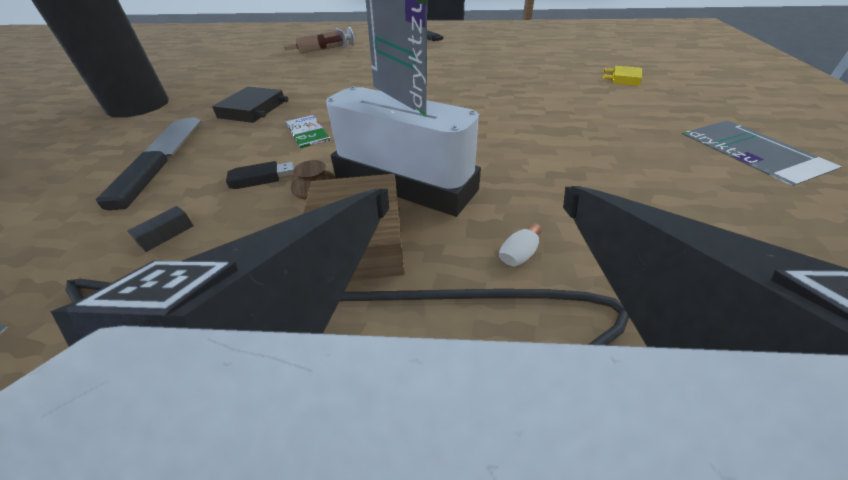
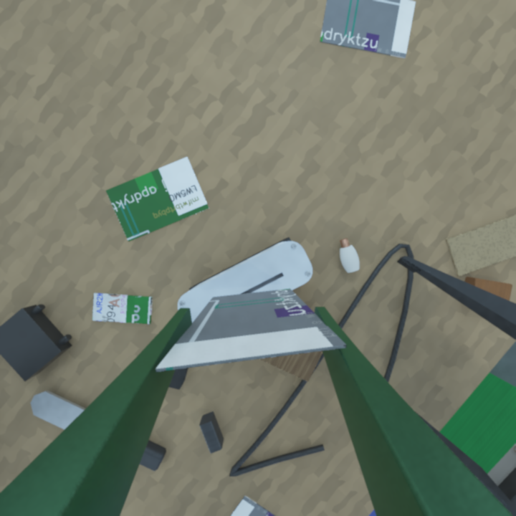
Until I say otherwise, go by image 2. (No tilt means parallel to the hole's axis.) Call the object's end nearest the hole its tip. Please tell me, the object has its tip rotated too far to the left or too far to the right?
Too far to the left.
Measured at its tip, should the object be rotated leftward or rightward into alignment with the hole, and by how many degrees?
Rightward, 2°
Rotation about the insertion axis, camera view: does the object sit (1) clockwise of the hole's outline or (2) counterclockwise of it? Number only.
1
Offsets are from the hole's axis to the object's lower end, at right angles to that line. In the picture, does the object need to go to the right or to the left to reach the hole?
It needs to go to the left.
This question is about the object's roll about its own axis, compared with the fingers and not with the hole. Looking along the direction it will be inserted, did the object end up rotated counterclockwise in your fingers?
Yes
